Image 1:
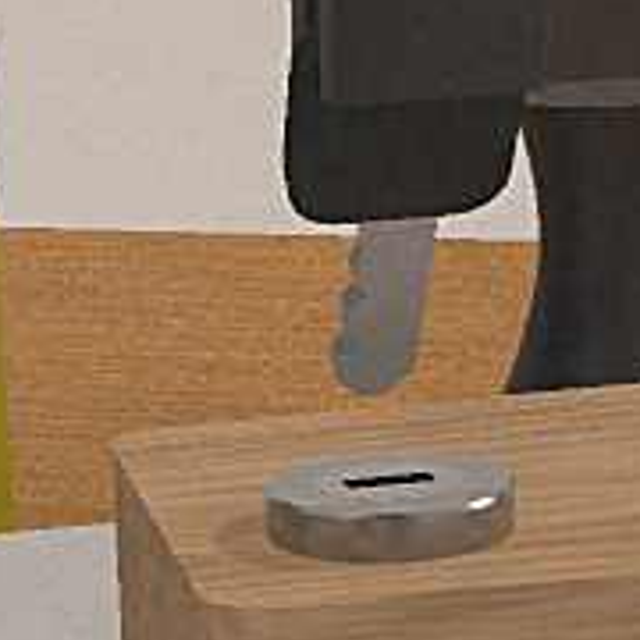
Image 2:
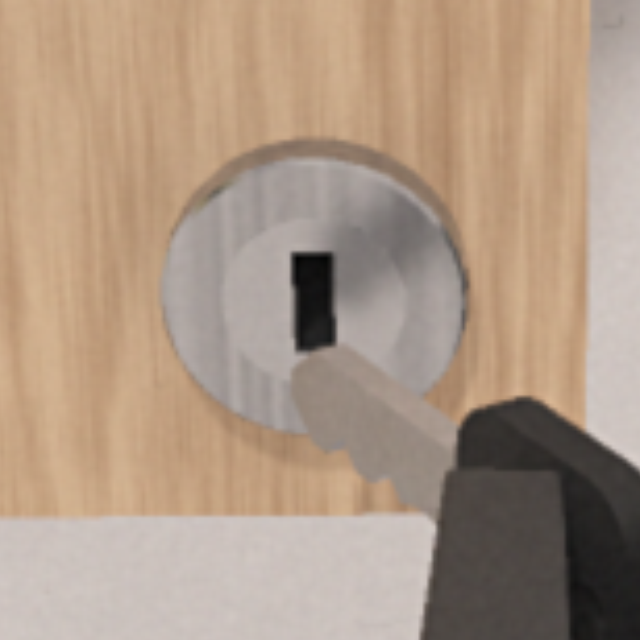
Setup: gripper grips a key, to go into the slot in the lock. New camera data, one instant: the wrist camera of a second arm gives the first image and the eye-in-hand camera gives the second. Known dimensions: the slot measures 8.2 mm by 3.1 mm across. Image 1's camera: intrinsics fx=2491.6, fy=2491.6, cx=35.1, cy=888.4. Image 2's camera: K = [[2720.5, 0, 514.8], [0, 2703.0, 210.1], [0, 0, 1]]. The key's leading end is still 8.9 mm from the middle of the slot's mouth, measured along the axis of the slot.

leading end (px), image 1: (367, 385)
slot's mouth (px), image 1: (388, 481)
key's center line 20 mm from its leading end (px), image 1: (389, 218)
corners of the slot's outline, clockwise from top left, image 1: (340, 480), (428, 472), (437, 481), (348, 489)
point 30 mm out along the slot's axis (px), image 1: (386, 142)
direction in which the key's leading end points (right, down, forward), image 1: [0.02, 0.53, 0.85]
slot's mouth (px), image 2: (313, 302)
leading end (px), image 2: (306, 378)
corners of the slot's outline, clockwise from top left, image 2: (290, 251), (333, 251), (336, 352), (294, 352)
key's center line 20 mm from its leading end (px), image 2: (463, 496)
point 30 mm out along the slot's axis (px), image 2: (286, 498)
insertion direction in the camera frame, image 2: [-0.01, -0.39, 0.92]
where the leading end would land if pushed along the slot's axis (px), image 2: (314, 325)
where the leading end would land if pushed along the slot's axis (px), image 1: (368, 482)

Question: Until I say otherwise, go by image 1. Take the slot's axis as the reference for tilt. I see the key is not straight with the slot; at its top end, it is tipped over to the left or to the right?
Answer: It is tipped to the right.

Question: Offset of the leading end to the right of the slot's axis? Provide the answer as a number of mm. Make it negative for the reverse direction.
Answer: -1.8

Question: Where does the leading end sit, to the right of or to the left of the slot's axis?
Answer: left

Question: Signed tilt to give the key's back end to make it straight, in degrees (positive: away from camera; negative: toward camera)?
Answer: +34°

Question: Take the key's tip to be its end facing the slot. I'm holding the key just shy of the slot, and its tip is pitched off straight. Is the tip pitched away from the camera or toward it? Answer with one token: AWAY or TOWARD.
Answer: AWAY
